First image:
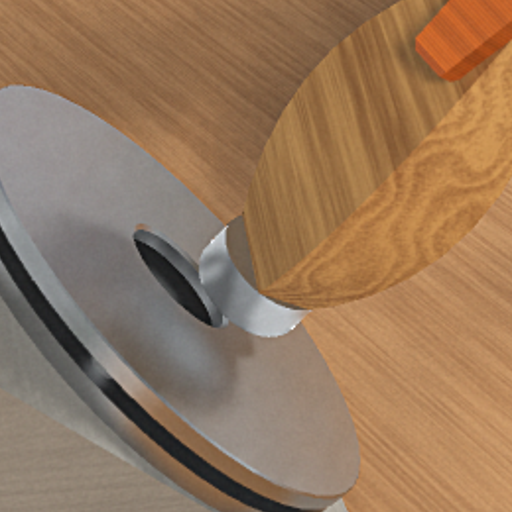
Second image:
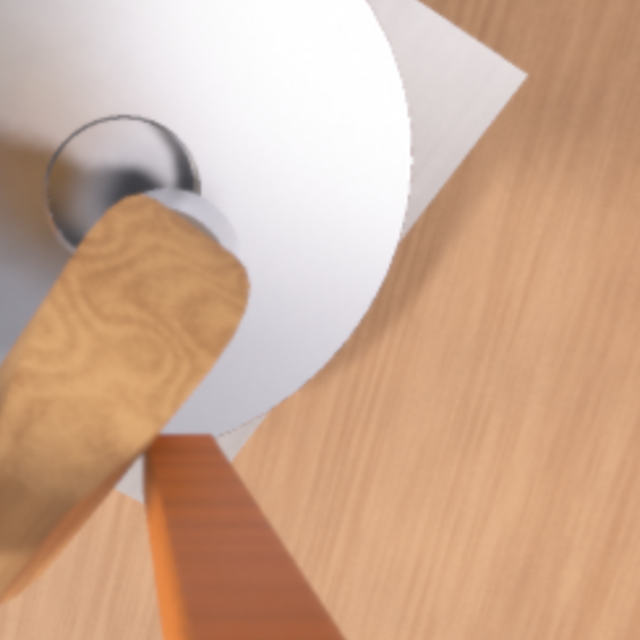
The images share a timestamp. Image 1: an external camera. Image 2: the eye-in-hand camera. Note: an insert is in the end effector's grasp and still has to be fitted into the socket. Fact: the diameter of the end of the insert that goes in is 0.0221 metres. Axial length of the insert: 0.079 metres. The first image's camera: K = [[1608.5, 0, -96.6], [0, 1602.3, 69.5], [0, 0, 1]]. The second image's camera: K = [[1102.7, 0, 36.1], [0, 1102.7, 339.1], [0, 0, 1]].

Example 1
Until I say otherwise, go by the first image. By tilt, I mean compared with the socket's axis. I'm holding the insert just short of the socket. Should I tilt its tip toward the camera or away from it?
Toward the camera.
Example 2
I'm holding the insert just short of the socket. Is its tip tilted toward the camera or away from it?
Away from the camera.
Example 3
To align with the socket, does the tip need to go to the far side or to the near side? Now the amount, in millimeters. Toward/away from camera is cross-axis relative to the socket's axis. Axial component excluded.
5.2 mm to the near side
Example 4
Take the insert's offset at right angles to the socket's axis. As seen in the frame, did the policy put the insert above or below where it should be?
Below
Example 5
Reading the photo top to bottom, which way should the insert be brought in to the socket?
Toward the top
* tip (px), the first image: (245, 290)
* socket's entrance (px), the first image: (181, 275)
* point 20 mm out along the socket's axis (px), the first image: (257, 208)
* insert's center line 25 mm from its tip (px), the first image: (324, 212)
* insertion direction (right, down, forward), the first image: [-0.66, 0.67, 0.34]
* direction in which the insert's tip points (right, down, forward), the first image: [-0.44, 0.66, 0.61]
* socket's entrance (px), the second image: (121, 194)
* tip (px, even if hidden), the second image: (173, 253)
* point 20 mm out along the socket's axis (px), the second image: (131, 233)
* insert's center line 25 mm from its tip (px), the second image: (132, 315)
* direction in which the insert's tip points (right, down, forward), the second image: [0.34, -0.42, 0.84]
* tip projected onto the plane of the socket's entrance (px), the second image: (169, 241)
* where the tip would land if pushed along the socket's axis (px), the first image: (223, 310)
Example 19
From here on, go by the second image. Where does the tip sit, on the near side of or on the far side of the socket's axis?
far side
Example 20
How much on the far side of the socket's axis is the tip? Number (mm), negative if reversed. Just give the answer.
10.1
